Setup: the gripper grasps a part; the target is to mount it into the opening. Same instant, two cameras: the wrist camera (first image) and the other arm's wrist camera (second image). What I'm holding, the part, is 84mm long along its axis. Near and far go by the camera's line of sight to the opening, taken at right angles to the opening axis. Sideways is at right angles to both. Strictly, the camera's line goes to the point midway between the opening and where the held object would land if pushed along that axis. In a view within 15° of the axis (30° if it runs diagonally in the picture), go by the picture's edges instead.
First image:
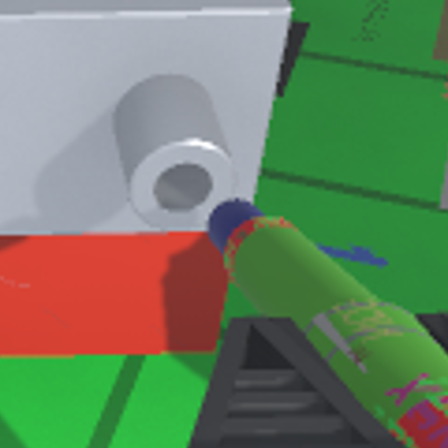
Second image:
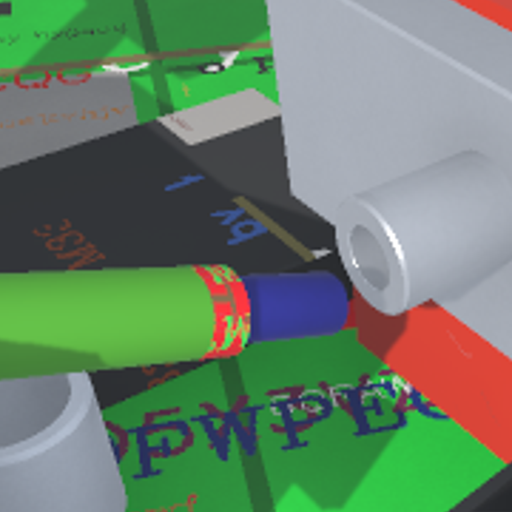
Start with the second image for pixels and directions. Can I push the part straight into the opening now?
No. Swing the part's tail end 16° toward the bottom of the picture and 15° to the far side, pivoting on its tip. Move the part 3 mm toward the top of the picture and 4 mm to the far side. Then push it straight in.
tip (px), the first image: [233, 224]
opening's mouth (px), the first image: [183, 188]
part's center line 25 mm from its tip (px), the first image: [294, 286]
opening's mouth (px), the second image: [368, 258]
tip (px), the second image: [329, 303]
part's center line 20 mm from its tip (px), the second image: [158, 315]
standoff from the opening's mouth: 9 mm
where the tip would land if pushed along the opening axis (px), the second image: [394, 274]
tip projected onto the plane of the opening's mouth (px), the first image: [220, 184]
